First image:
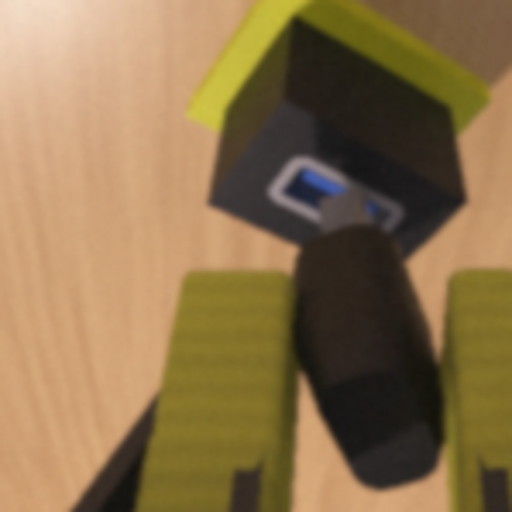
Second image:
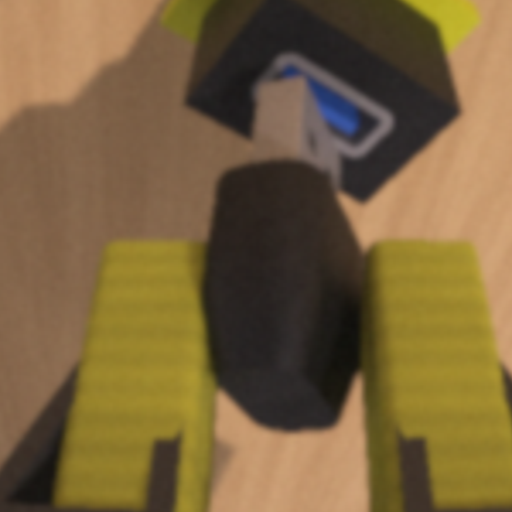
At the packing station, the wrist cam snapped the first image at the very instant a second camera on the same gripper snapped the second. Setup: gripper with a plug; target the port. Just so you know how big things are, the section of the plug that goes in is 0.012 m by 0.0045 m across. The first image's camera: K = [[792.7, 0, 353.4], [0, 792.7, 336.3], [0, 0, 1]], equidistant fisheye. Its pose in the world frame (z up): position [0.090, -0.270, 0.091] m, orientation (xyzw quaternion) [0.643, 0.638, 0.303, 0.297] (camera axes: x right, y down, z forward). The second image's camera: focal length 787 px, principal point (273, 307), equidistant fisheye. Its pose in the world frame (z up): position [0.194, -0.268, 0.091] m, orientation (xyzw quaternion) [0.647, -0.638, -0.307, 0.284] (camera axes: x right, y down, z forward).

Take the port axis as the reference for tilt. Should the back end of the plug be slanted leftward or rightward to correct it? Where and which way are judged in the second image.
It should be slanted rightward.

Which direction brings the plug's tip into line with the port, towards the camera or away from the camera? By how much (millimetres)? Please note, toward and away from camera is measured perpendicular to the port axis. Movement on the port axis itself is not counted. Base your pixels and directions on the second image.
1.4 mm away

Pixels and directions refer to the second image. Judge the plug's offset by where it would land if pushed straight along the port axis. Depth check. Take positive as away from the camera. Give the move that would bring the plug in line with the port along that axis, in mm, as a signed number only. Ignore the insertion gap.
+1.4

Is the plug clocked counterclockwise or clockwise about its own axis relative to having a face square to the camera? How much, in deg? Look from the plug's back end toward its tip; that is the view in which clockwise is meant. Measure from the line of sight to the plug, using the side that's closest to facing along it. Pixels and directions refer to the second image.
21° counterclockwise

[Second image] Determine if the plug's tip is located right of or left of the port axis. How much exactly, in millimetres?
2.2 mm left

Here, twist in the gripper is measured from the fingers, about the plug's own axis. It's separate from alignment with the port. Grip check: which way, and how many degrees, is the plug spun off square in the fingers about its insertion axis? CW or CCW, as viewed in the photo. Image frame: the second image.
CCW 19°

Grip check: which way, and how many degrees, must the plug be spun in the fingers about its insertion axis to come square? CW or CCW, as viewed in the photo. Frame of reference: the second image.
CW 19°

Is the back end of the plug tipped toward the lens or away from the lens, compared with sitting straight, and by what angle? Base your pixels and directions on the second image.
Away from the lens, 12°

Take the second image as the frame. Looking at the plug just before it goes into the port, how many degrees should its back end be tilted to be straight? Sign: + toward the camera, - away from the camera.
+12°

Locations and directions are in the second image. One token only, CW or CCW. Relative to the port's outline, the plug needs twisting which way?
CCW
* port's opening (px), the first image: (337, 202)
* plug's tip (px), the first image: (358, 237)
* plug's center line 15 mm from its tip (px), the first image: (368, 321)
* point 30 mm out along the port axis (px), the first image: (336, 433)
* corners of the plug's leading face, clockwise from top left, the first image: (318, 198), (359, 184), (395, 273), (357, 286)
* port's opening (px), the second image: (323, 107)
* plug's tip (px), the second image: (301, 120)
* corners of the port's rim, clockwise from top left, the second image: (288, 61), (383, 121), (355, 149), (262, 93)
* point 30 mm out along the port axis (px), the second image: (328, 334)
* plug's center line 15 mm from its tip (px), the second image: (292, 247)
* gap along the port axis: 4.3 mm
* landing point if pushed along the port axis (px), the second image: (301, 96)
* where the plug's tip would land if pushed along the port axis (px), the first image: (357, 211)

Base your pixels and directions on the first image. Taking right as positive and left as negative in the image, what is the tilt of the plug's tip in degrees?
-3°
